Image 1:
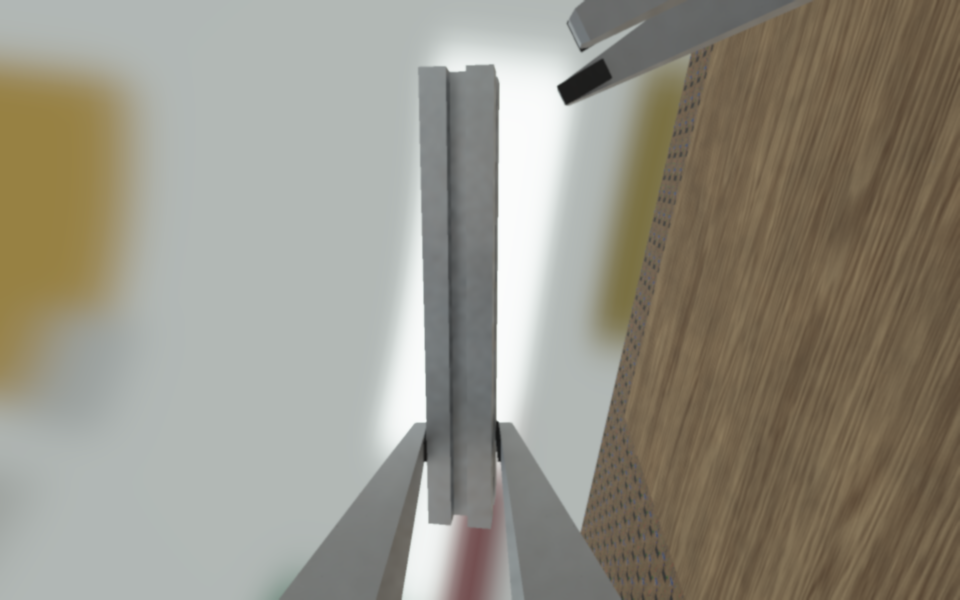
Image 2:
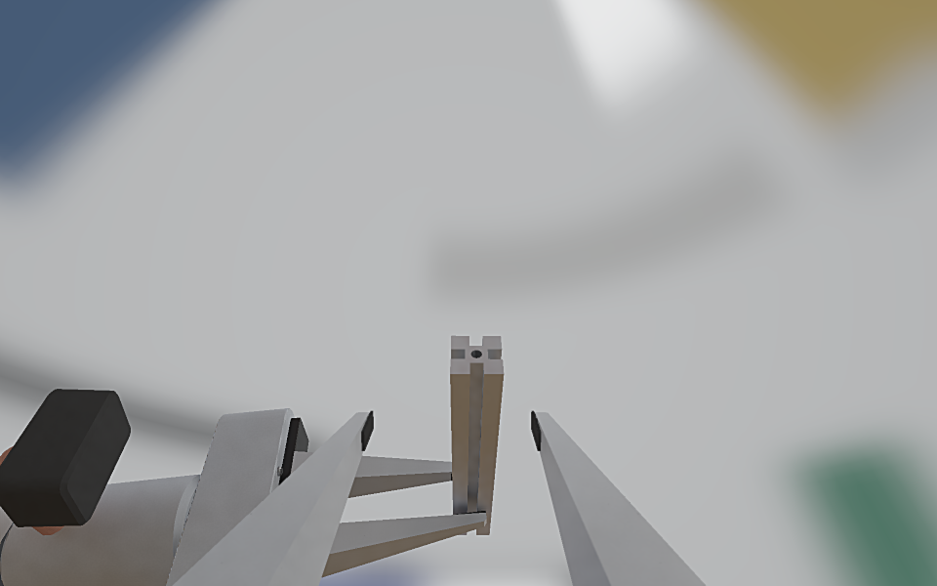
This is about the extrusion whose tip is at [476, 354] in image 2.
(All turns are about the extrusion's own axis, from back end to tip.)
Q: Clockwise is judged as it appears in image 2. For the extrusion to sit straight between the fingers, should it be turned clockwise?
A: No

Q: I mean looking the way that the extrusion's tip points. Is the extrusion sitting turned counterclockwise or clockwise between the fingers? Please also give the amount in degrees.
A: Counterclockwise, 7°

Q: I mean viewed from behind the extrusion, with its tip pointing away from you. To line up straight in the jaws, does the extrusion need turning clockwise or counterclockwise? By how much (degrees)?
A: Clockwise, 7°

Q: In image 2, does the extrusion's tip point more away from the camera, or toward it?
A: Toward

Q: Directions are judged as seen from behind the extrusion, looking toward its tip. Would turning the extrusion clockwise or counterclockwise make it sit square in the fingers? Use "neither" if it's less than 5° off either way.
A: Clockwise
